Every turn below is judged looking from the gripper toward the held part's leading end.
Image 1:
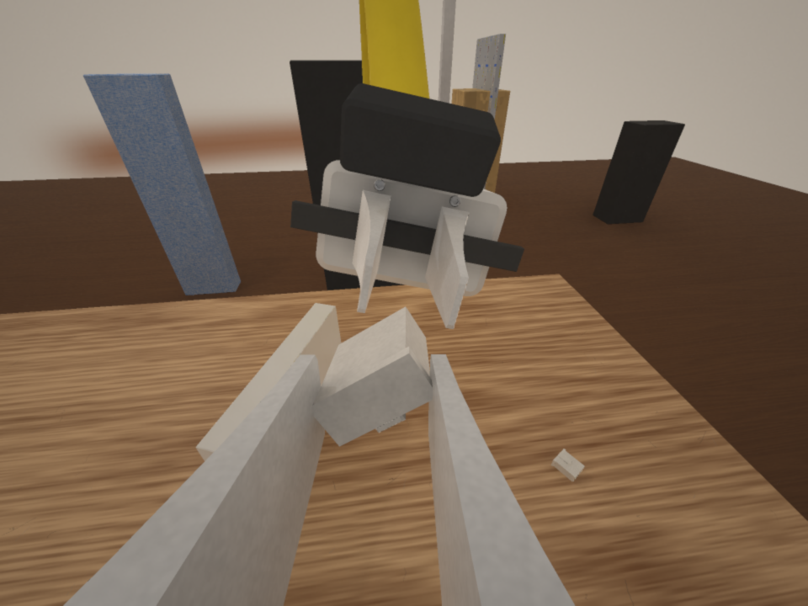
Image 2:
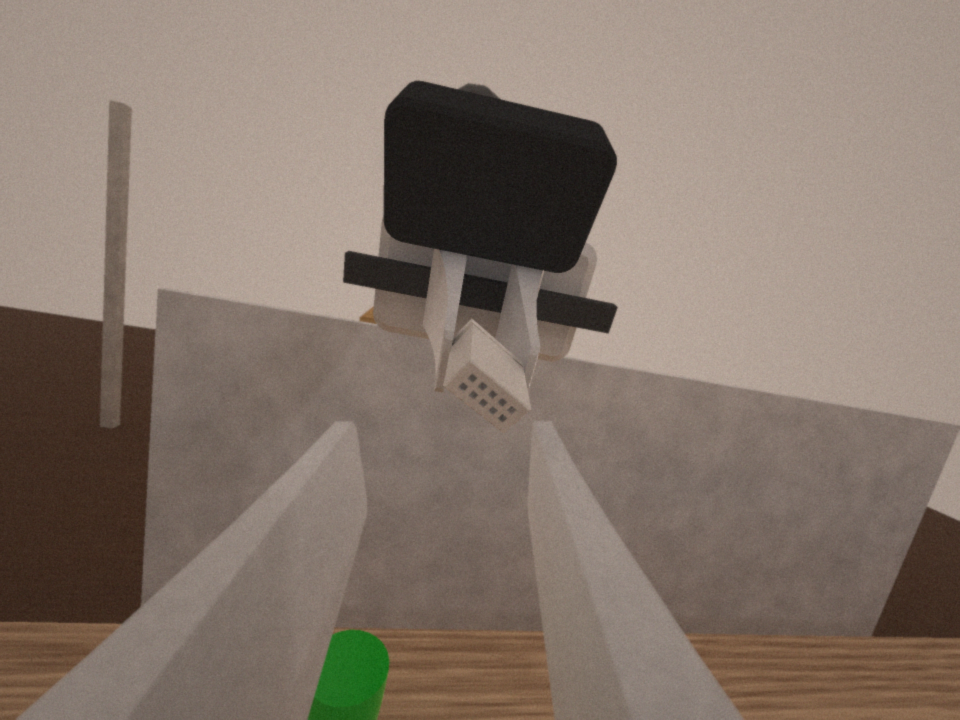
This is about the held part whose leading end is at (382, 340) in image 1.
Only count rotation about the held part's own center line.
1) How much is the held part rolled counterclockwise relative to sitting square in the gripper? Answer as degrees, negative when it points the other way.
+31
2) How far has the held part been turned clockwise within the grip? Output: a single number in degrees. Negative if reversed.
-31
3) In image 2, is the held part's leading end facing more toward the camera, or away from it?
Toward
